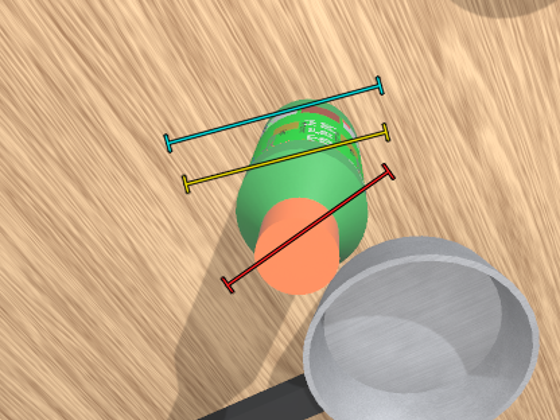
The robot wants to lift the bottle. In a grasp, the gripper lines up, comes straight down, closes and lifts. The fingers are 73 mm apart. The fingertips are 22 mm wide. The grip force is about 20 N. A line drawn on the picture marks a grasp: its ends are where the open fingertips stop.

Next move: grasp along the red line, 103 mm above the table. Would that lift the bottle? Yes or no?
Yes
